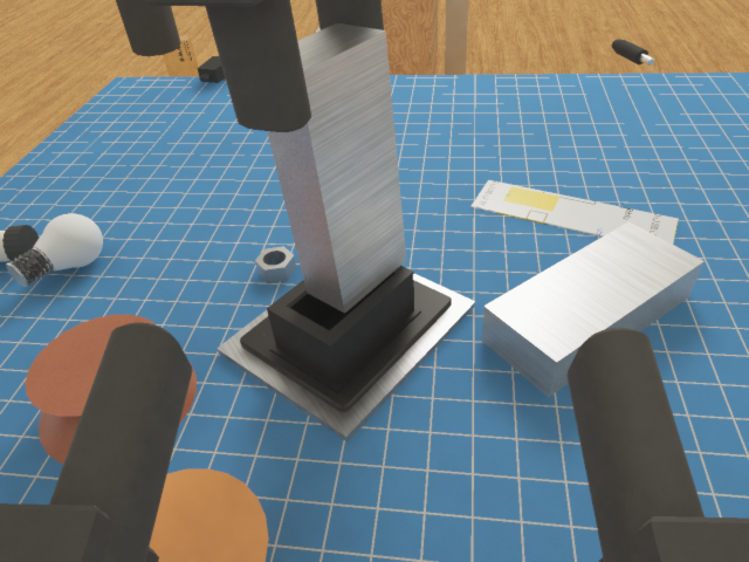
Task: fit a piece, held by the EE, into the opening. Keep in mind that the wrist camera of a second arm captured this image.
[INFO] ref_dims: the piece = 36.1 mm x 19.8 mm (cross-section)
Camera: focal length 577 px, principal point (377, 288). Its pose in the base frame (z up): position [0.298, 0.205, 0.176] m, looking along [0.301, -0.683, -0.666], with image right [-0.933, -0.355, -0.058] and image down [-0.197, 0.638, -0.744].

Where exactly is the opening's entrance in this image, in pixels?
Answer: (341, 289)
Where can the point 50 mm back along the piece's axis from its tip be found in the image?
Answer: (338, 161)
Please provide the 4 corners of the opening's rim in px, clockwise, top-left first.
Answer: (289, 305), (352, 255), (391, 273), (329, 328)
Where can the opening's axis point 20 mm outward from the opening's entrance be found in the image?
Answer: (336, 247)
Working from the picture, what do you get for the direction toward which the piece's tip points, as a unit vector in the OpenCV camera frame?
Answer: [0.10, 0.75, 0.65]
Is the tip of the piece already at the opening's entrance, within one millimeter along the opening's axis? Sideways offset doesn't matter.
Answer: Yes
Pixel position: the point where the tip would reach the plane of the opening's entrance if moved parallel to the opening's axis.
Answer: (357, 278)
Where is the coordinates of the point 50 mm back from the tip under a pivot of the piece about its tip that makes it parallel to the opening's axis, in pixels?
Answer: (345, 161)
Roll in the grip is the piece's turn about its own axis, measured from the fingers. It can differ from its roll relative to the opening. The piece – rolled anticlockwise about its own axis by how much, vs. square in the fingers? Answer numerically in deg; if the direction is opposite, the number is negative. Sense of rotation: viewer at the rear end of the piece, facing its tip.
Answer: -17.4
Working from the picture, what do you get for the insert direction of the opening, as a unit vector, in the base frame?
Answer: [0.00, 0.00, -1.00]
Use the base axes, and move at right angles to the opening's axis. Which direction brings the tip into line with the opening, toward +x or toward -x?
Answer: +x
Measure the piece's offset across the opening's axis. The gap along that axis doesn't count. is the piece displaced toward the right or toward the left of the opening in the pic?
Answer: toward the right
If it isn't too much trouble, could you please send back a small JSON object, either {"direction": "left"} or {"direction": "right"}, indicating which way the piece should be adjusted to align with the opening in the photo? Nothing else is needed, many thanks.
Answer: {"direction": "left"}
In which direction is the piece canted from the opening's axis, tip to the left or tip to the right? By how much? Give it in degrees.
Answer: Right, 2.6°
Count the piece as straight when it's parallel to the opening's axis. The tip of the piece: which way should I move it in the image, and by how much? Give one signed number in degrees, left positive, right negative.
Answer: 2.6°
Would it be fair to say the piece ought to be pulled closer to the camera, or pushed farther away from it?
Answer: pulled
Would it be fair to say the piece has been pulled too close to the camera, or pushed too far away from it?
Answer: pushed
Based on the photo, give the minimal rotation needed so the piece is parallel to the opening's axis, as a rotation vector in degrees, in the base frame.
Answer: [0, -3, 0]
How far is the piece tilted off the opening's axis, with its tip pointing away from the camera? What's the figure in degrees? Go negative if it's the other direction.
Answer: -0.9
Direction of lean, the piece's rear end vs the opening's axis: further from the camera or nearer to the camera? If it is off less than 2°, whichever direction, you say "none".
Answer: none
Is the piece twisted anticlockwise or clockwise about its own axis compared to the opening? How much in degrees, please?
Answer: Clockwise, 1.5°
